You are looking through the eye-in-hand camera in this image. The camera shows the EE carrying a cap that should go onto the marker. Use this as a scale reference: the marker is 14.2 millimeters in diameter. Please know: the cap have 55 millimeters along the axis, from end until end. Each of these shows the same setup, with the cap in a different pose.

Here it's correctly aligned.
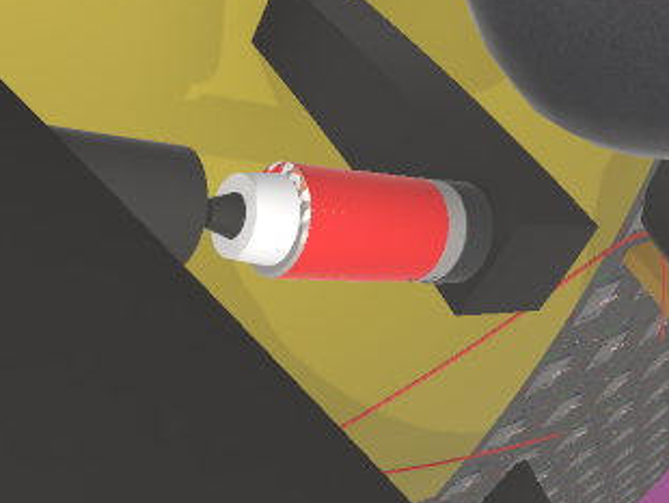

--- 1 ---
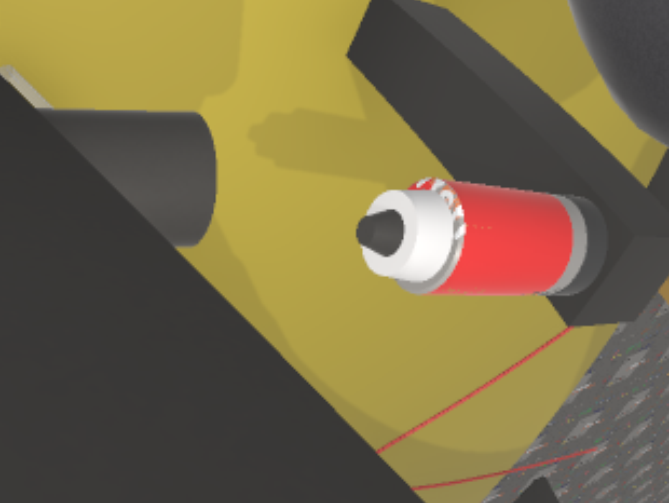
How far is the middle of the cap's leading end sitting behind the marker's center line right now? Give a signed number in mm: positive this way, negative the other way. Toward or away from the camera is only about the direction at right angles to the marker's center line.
5.4

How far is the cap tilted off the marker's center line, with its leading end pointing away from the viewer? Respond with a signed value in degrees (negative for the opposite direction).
-7
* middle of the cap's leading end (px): x=192, y=179
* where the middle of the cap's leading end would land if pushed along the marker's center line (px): x=347, y=200

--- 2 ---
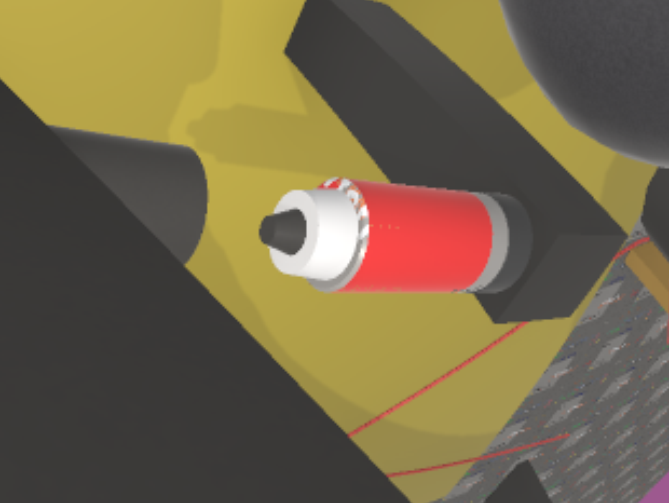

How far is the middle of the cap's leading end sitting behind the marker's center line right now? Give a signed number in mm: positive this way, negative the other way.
2.4

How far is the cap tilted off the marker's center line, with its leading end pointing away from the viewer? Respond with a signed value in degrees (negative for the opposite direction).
0
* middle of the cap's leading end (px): x=175, y=209
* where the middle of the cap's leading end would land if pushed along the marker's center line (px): x=259, y=218

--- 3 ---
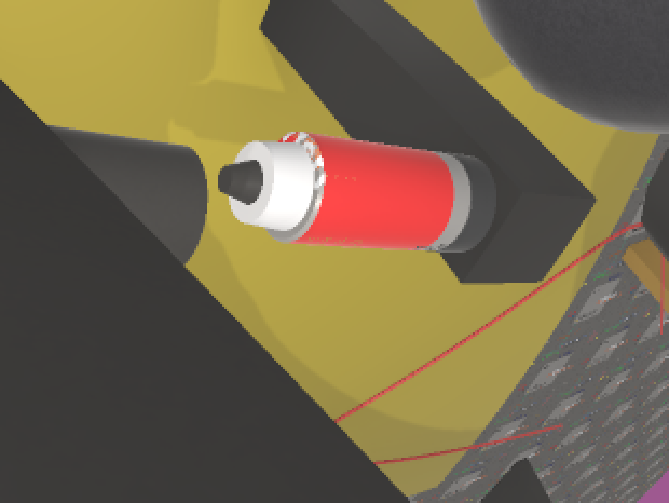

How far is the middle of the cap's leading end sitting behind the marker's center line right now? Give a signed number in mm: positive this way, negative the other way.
-3.9

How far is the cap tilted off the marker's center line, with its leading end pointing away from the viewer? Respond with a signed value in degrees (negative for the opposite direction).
0
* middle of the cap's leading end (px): x=175, y=209
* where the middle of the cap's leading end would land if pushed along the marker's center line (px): x=233, y=215

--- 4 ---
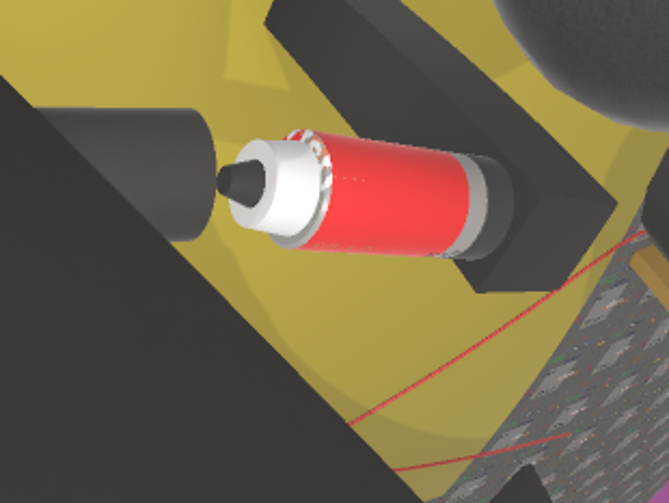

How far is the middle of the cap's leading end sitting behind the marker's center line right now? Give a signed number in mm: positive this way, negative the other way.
-0.1

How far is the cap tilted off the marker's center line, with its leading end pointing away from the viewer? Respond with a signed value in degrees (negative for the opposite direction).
-5
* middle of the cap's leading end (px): x=189, y=174
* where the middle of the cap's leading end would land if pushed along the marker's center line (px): x=224, y=179

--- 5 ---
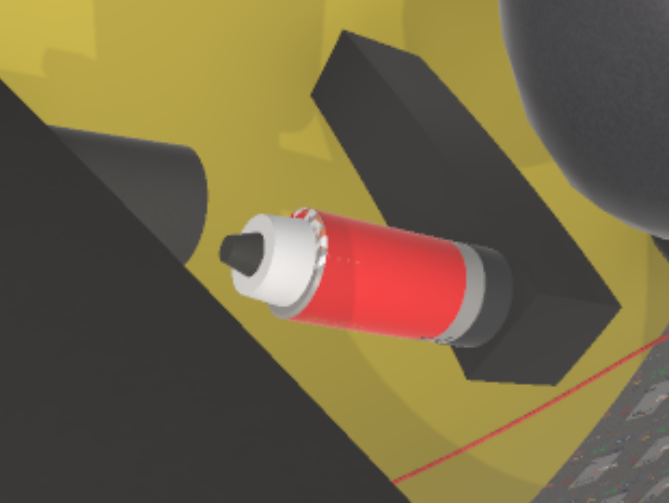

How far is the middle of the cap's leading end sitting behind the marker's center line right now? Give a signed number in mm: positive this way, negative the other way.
-4.2

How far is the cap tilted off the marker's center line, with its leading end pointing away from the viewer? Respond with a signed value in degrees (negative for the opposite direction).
6
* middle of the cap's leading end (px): x=175, y=209
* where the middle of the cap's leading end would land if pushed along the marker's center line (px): x=244, y=225

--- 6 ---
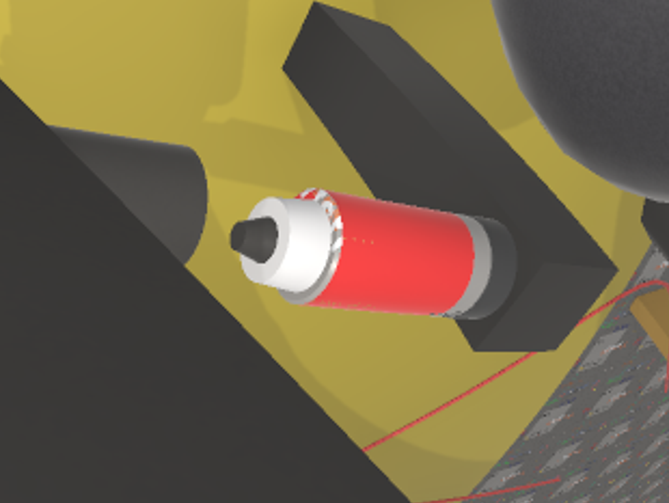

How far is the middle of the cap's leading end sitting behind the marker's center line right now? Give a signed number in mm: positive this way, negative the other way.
2.1

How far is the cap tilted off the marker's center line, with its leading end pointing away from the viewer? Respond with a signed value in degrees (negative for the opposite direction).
1
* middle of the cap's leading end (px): x=175, y=209
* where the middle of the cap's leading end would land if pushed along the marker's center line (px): x=233, y=219

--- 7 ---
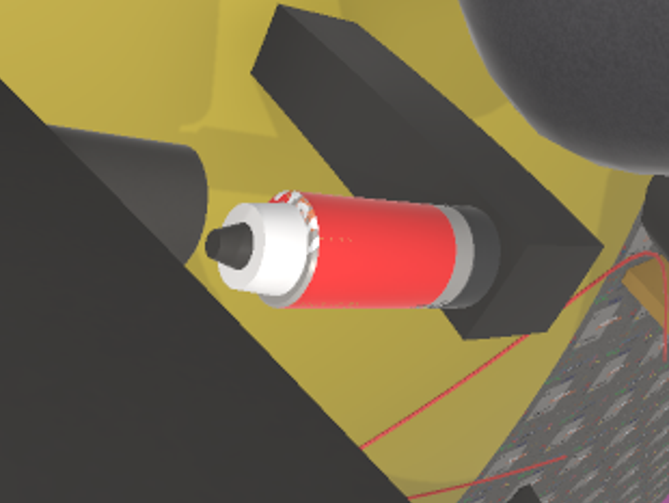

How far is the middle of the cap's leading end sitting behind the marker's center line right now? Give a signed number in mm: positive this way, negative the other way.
1.4

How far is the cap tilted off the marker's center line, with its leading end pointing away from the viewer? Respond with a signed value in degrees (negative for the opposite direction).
0
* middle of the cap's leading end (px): x=175, y=208
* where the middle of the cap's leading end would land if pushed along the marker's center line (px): x=211, y=212
